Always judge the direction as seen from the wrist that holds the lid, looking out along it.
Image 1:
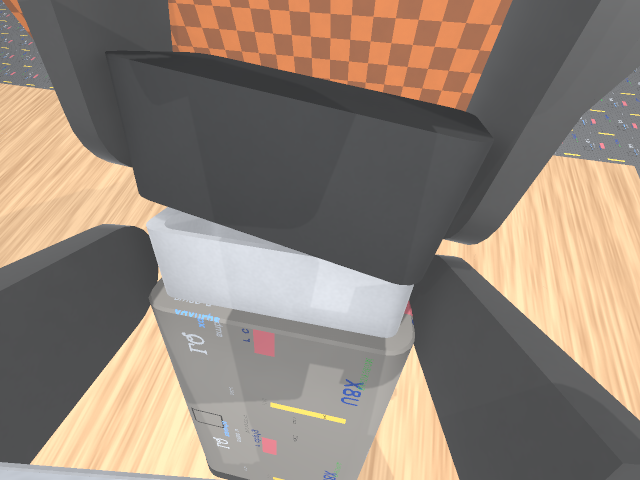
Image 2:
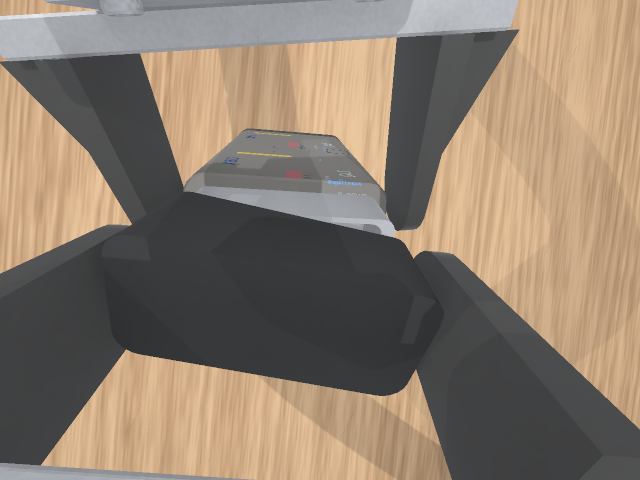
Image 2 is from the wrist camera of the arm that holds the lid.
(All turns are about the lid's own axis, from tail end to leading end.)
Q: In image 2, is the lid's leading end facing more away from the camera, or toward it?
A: Away

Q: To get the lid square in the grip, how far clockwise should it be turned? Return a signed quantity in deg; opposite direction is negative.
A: -8.3

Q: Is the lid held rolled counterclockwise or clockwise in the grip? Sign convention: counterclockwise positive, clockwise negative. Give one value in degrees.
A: -8.3
